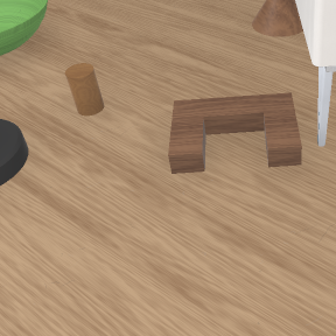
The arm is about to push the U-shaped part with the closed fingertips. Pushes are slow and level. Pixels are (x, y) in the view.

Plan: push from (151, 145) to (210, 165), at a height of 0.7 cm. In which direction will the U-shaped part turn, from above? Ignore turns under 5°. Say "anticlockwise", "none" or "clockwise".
anticlockwise

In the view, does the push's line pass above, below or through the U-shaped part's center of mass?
Below it

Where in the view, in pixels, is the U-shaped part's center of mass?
(234, 126)
